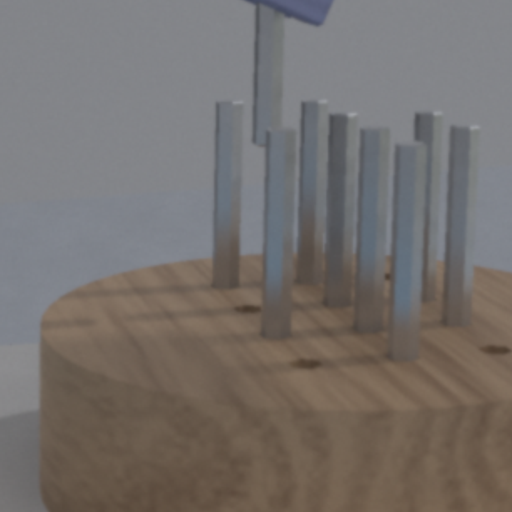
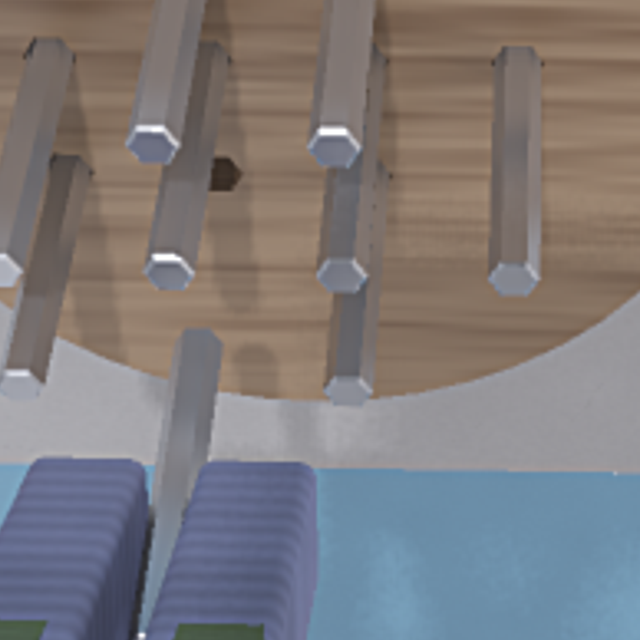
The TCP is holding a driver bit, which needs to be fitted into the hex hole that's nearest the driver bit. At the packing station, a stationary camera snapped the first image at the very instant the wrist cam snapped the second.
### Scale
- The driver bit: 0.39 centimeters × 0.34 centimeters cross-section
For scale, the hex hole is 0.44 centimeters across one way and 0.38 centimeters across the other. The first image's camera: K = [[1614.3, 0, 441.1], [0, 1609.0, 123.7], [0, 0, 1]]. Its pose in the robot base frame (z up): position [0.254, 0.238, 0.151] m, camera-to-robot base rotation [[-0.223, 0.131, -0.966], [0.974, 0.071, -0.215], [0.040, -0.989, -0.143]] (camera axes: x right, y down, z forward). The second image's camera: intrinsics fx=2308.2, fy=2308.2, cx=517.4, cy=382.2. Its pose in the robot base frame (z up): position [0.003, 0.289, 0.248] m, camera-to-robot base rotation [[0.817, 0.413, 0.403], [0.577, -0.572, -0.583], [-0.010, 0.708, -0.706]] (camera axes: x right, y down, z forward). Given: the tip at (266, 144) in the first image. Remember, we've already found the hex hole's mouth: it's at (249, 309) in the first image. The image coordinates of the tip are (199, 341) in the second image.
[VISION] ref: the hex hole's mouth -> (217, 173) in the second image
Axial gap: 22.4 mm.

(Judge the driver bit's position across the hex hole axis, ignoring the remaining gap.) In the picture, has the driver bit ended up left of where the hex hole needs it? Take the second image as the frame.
No
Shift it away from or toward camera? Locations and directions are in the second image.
Away
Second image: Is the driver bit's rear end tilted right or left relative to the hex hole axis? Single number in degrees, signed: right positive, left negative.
0
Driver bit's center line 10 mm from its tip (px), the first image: (268, 69)
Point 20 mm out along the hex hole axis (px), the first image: (252, 161)
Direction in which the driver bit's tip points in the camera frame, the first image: [-0.04, 0.99, 0.15]
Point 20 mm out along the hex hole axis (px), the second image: (192, 334)
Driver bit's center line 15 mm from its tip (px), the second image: (179, 481)
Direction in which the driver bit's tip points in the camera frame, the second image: [0.00, -0.71, 0.71]
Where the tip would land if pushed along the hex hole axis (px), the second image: (227, 160)
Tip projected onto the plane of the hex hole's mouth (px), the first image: (262, 310)
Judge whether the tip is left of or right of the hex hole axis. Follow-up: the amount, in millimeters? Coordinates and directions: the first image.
2 mm right
